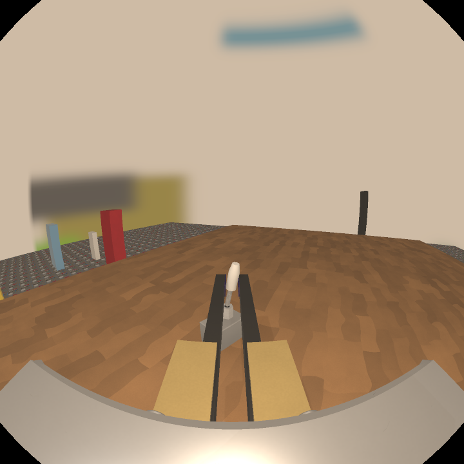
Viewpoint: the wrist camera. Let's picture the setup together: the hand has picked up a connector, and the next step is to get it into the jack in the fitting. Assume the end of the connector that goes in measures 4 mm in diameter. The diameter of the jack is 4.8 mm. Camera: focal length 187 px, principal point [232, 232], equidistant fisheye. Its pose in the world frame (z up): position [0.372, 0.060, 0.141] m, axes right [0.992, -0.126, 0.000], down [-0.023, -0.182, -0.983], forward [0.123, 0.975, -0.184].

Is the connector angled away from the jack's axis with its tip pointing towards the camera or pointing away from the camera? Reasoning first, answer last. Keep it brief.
If it were straight, the connector would be seen about 57° from end-on
It's seen about 53° from end-on
Its tail end leans 57 - 53 = 4° towards the camera, so its tip points away from the camera
Answer: away

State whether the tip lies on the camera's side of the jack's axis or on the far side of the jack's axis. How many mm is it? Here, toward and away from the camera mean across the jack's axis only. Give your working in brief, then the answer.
Tip at [227, 305], jack at [227, 306]
Gap along the axis ≈ 2.3 mm
Pushed straight in, it lands at [227, 307]
Its miss has a component of 1.5 px towards the camera
Scale that way ≈ 0.62 px/mm
Offset = 1.5 / 0.62 = 2.4 mm
Answer: 2.4 mm to the camera's side

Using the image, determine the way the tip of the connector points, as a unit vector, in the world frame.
[-0.17, 0.09, -0.98]

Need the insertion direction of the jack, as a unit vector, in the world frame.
[0.00, 0.00, -1.00]

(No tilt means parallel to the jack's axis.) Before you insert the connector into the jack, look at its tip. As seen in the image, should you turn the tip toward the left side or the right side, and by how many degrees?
The right side, 10 degrees

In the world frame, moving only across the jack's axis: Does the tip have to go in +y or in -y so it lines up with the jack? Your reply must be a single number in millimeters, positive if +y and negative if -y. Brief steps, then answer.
Move right ≈ 0.0 mm, along [1.00, -0.09, 0.00]
Move away from the camera ≈ 2.4 mm, along [0.09, 1.00, 0.00]
y: 0.0 × -0.09 + 2.4 × 1.0 = 2.4 mm
Answer: 2.4

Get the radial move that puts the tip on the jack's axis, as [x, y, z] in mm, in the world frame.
[0.3, 2.4, 0.0]

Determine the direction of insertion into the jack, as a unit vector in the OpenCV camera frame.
[0.00, 0.98, 0.18]

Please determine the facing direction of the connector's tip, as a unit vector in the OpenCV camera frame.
[-0.18, 0.95, 0.25]

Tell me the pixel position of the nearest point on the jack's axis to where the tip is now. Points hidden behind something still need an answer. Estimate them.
[227, 303]
